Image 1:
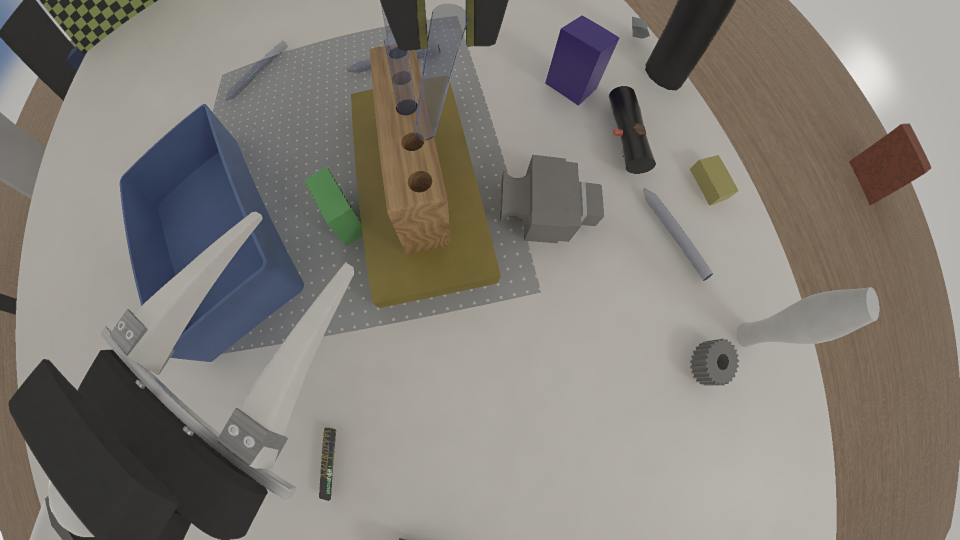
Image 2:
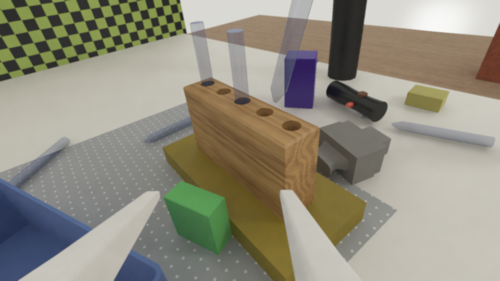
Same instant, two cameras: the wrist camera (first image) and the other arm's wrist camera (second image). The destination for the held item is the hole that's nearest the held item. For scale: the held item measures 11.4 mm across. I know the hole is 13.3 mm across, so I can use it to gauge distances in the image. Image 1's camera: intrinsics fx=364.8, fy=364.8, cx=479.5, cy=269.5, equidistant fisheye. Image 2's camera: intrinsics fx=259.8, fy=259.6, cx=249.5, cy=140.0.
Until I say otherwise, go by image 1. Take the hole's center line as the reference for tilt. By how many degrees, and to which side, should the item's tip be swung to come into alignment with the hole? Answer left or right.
7 degrees, right

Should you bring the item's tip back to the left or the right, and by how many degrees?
The right, 7°

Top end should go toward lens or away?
away

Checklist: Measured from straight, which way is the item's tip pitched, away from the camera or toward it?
The tip is pitched 13° away from the camera.

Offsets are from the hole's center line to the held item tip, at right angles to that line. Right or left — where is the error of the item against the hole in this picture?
Right

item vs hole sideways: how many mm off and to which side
6.3 mm, right

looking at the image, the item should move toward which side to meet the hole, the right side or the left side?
the left side

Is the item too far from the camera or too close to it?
Too close to the camera, by 5.0 mm.
